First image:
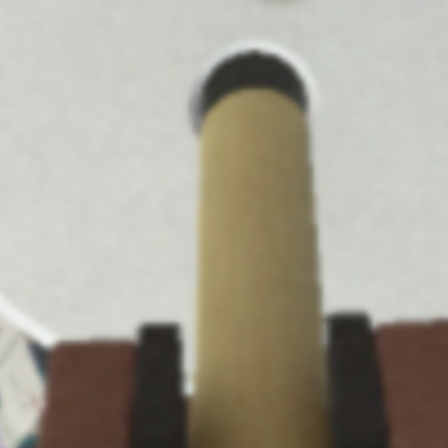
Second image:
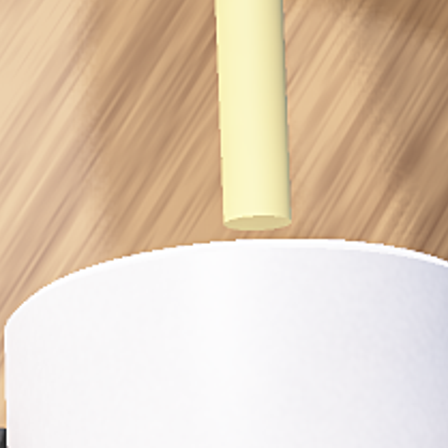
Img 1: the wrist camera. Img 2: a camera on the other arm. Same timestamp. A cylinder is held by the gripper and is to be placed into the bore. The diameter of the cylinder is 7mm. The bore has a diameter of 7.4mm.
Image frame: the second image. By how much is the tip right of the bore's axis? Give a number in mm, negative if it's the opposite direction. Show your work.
Tip at (257,223), bore at (263,309)
Gap along the axis ≈ 9.2 mm
Pushed straight in, it lands at (262,308)
Its miss has a component of 0.6 px left
Scale that way ≈ 9.77 px/mm
Offset = 0.6 / 9.77 = 0.1 mm
Answer: -0.1
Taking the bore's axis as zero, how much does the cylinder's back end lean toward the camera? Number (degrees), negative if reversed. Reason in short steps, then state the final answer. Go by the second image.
Tip at (257,223)
20 mm back along its center line: (250,30)
If it were straight, that would be at (246,43)
The difference has a component of 15.7 px toward the camera
At about 5.04 px/mm, that's 15.7 / 5.04 = 3.1 mm
Its back end leans asin(3.1 / 20) = 9° that way, so its tip points away from the camera
Answer: 9
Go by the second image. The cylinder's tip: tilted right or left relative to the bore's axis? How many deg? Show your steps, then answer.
Tip at (257,223)
20 mm back along its center line: (250,30)
If it were straight, that would be at (246,43)
The difference has a component of 4.4 px right
At about 9.52 px/mm, that's 4.4 / 9.52 = 0.5 mm
Its back end leans asin(0.5 / 20) = 1° that way, so its tip points left
Answer: Left, 1 deg
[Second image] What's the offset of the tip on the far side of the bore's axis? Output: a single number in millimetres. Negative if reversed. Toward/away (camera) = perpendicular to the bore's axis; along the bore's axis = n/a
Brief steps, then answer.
The second image: tip at (257,223), bore at (263,309)
The first image: tip at (255,141), bore at (254,106)
Let g be the gap along the axis, d the offset away from the second image's camera, and s the offset to the right in the second image
s ≈ -0.1 mm
In the second image it looks 8.8 mm out along the axis: 0.96 g - 0.3 d = 8.8
In the first image it looks 2.1 mm out along the axis: 0.22 g - 0.94 d + 0.27 s = 2.1
Solving: g = 9.1 mm, d = -0.1 mm
Answer: -0.1
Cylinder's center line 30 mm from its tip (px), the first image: (260,361)
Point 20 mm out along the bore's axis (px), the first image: (260,182)
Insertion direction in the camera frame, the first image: [-0.01, -0.37, 0.93]
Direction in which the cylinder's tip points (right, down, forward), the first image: [0.00, -0.51, 0.86]
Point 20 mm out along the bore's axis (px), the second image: (252,125)
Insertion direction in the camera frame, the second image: [0.06, 0.98, -0.17]
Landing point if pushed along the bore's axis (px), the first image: (252,108)
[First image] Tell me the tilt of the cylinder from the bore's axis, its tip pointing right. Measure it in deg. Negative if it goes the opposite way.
0
